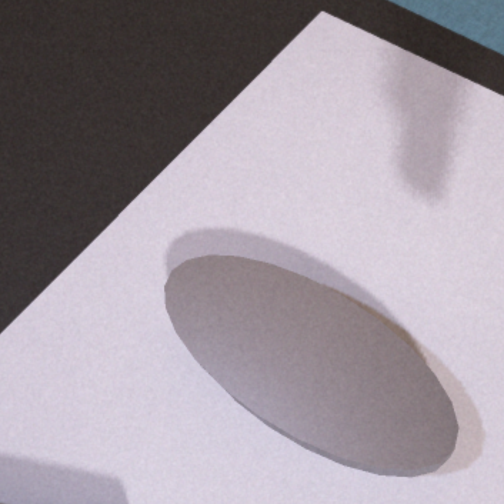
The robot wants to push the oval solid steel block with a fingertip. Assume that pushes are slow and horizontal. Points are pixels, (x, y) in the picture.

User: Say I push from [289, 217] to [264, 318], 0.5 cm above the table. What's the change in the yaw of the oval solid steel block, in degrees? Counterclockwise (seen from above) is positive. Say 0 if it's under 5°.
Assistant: 18
